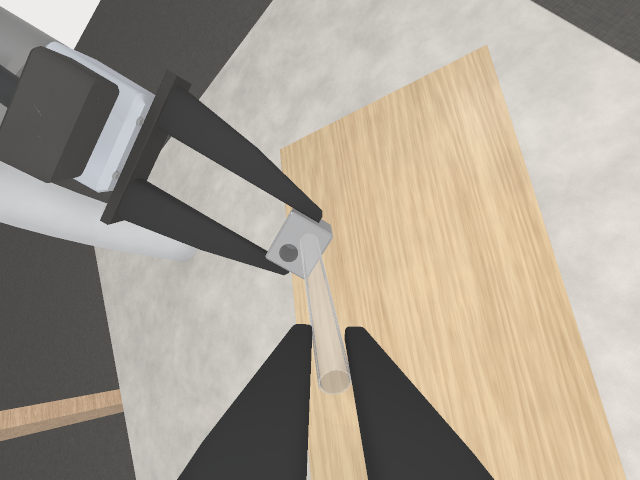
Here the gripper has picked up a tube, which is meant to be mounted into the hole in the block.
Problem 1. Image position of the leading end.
(308, 241)

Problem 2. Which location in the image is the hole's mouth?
(288, 253)

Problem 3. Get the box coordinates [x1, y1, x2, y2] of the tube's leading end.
[299, 233, 317, 249]

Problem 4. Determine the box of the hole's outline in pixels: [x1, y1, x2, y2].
[279, 243, 298, 262]

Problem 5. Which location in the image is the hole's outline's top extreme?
(288, 243)

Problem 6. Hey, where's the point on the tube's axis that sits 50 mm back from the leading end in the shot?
(318, 291)

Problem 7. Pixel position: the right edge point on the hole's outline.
(298, 253)

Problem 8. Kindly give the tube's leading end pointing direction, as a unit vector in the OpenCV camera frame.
[-0.11, -0.41, 0.91]

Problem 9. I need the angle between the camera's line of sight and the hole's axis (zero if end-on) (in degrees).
17°

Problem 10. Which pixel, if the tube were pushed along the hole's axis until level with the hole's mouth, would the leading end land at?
(309, 235)

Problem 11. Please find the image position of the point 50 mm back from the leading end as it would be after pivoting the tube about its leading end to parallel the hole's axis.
(305, 271)

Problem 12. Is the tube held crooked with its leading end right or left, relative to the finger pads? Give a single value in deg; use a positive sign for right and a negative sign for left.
-7

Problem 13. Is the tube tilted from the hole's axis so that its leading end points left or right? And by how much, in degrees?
Left, 6°

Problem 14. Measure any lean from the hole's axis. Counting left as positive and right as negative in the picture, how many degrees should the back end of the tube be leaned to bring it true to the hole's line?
6°

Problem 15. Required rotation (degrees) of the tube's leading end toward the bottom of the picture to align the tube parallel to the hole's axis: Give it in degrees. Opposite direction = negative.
11

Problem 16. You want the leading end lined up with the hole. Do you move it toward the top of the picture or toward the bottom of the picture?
Down

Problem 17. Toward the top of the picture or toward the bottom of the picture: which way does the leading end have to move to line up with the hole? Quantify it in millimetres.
Down, 10.6 mm
